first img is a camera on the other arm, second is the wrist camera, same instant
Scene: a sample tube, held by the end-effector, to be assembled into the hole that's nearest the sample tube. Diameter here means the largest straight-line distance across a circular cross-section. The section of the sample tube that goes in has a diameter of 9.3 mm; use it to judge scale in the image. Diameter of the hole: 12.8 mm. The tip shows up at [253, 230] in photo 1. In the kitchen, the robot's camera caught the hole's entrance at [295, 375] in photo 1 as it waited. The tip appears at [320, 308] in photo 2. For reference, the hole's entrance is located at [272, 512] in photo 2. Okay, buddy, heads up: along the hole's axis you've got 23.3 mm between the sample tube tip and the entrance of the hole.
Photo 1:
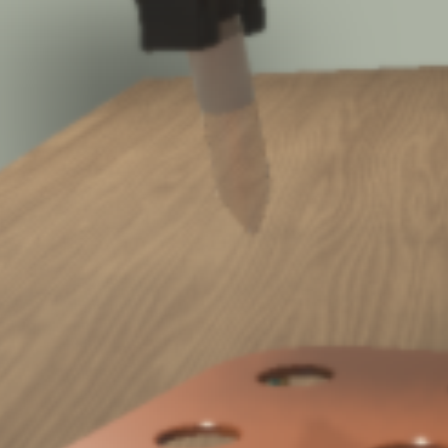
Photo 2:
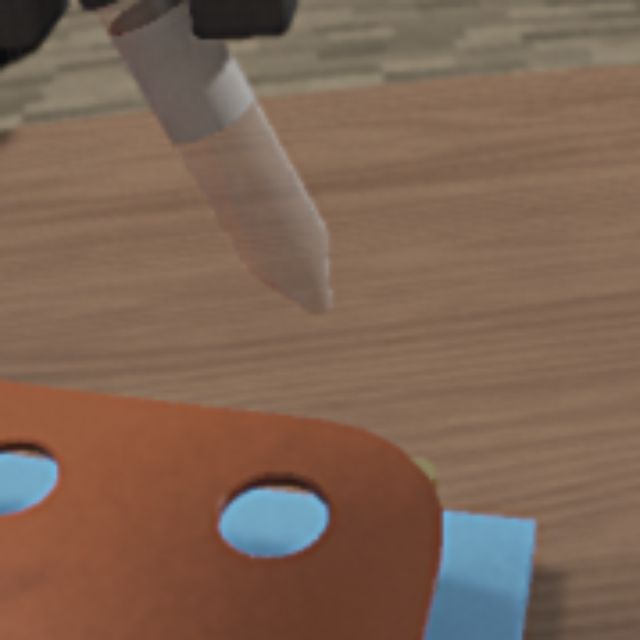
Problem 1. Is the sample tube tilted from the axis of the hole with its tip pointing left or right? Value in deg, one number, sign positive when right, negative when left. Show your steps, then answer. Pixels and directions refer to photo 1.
Tip at [253, 230]
30 mm back along its center line: [221, 74]
If it were straight, that would be at [242, 54]
The difference has a component of 21.0 px left
At about 6.11 px/mm, that's 21.0 / 6.11 = 3.4 mm
Its back end leans asin(3.4 / 30) = 7° that way, so its tip points right
So: 7

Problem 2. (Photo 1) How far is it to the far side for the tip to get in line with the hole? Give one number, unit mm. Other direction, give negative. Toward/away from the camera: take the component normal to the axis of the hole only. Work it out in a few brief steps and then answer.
Photo 1: tip at [253, 230], hole at [295, 375]
Photo 2: tip at [320, 308], hole at [272, 512]
Let g be the gap along the axis, d the offset away from photo 1's camera, and s the offset to the right in photo 1
s ≈ -5.7 mm
In photo 1 it looks 24.8 mm out along the axis: 0.96 g + 0.26 d = 24.8
In photo 2 it looks 8.4 mm across the axis (right is positive): 1.0 d + 0.08 s = 8.4
Solving: g = 23.4 mm, d = 8.9 mm
So: -8.9

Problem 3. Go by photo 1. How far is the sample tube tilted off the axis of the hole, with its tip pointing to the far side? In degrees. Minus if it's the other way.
21

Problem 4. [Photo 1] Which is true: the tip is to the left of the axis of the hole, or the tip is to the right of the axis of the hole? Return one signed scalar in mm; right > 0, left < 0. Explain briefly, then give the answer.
Tip at [253, 230], hole at [295, 375]
Gap along the axis ≈ 23.3 mm
Pushed straight in, it lands at [261, 363]
Its miss has a component of 33.6 px left
Scale that way ≈ 5.9 px/mm
Offset = 33.6 / 5.9 = 5.7 mm
So: -5.7
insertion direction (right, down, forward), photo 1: [0.05, 0.98, 0.18]
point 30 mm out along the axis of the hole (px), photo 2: [241, 303]
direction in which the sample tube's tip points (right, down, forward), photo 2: [0.37, 0.74, 0.56]
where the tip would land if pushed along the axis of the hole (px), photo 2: [336, 464]
